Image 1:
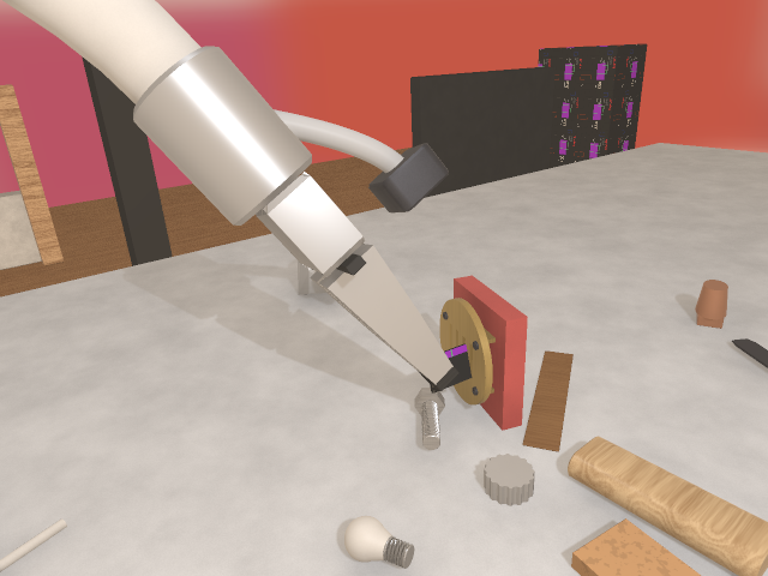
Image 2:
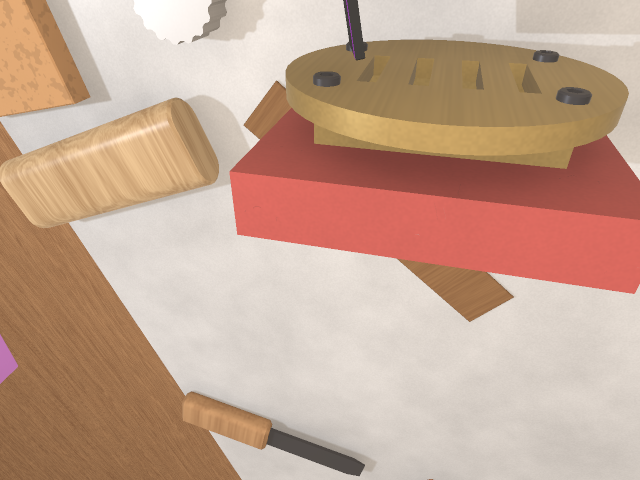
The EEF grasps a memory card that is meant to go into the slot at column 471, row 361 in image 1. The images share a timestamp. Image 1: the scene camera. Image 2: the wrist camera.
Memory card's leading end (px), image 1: (468, 360)
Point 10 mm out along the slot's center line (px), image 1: (457, 363)
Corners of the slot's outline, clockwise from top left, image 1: (469, 342), (472, 345), (472, 379), (469, 375)
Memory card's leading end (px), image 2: (356, 51)
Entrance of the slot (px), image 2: (375, 67)
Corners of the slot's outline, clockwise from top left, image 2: (374, 55), (390, 56), (376, 82), (356, 81)
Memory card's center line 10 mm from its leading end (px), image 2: (350, 4)
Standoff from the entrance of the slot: 4.0 mm
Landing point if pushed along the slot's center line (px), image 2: (356, 69)
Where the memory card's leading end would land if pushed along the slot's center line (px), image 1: (473, 359)
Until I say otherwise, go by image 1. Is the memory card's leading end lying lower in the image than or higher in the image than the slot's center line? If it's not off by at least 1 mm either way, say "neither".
neither
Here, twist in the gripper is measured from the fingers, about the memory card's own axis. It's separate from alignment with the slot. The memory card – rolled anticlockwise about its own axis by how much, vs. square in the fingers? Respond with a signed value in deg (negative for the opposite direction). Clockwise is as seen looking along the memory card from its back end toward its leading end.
0
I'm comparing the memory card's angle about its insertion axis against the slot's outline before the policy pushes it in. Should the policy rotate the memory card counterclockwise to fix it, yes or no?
No.
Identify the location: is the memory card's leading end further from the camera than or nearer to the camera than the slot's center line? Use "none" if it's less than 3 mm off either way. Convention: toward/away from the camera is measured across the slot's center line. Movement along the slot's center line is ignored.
Nearer
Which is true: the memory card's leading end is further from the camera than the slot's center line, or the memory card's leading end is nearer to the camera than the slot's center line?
Nearer
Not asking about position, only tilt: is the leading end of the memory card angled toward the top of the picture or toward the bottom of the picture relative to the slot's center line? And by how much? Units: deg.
7 deg up
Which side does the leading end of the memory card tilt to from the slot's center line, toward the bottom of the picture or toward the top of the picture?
Up
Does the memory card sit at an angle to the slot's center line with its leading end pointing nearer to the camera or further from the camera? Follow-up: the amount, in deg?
9 deg further
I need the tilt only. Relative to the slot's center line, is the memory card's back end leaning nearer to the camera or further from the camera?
Nearer
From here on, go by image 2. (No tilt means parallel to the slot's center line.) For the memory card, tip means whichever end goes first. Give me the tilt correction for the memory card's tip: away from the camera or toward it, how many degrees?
Away from the camera, 3°
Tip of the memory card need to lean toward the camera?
No
